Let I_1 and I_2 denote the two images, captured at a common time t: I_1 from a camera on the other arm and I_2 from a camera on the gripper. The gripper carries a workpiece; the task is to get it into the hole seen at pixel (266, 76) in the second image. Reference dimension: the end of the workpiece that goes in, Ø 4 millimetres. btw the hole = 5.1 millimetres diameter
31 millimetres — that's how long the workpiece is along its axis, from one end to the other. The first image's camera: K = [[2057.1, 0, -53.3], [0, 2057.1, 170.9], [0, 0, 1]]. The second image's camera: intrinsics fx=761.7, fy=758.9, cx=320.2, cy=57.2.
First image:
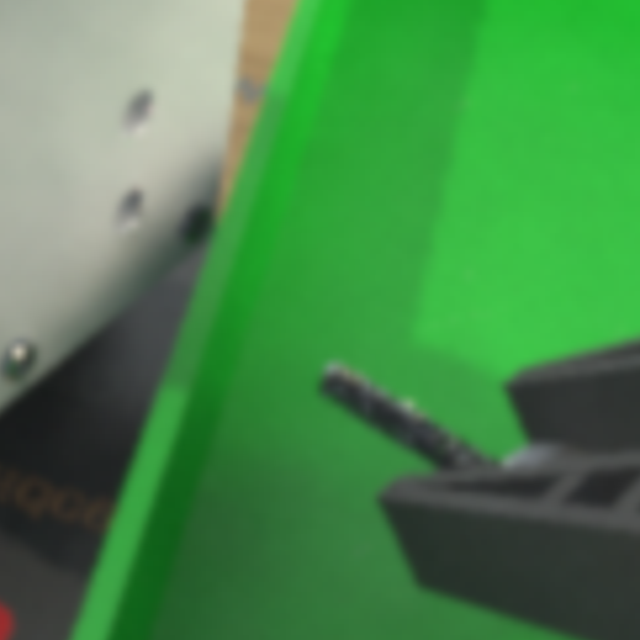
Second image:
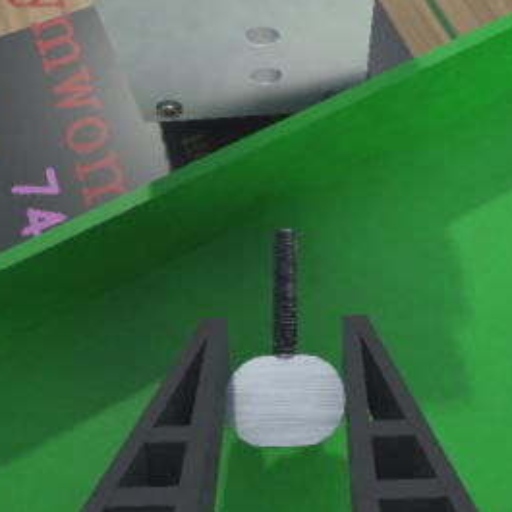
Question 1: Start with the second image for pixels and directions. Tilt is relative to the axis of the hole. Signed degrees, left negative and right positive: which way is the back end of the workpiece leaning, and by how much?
-3°

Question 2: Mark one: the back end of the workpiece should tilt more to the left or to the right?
right

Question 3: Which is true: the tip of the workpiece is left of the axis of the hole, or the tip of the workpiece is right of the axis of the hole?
Right

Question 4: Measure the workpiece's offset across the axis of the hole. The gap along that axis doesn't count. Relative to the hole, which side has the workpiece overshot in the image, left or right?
Right

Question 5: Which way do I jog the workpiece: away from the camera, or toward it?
toward
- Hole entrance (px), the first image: (129, 210)
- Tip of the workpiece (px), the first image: (328, 378)
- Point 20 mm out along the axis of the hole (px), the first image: (290, 299)
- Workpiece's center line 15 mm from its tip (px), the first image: (455, 457)
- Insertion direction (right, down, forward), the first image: [-0.74, -0.42, 0.52]
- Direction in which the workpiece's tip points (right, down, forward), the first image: [-0.71, -0.45, 0.55]
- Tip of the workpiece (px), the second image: (285, 233)
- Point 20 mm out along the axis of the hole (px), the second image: (271, 186)
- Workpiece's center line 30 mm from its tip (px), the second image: (285, 438)
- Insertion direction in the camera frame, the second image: [-0.07, -0.85, 0.53]
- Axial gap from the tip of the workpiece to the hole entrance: 24.7 mm
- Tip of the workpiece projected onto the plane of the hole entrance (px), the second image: (278, 100)
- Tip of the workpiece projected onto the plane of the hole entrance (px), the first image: (133, 267)

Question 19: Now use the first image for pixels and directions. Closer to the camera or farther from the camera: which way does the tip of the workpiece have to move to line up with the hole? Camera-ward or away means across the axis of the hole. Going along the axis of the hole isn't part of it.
Closer

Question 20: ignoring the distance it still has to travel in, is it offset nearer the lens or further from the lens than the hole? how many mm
further from the lens, 7.4 mm
